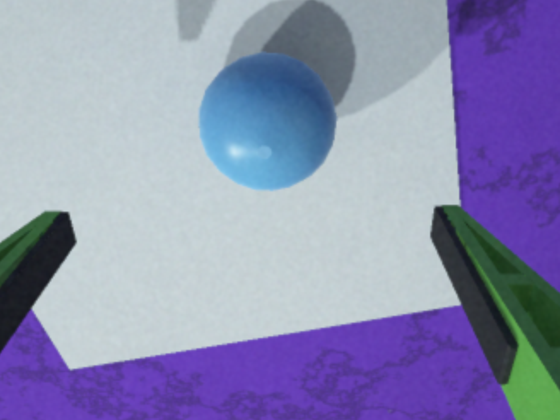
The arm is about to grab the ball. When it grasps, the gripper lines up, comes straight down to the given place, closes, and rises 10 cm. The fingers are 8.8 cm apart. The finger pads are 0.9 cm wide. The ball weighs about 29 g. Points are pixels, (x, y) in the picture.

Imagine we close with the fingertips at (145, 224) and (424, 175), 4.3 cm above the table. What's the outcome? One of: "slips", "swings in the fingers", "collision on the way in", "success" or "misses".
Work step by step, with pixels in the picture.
Way in: clear.
Between the pads: nothing. They close 0.2 cm short of it.
Answer: misses
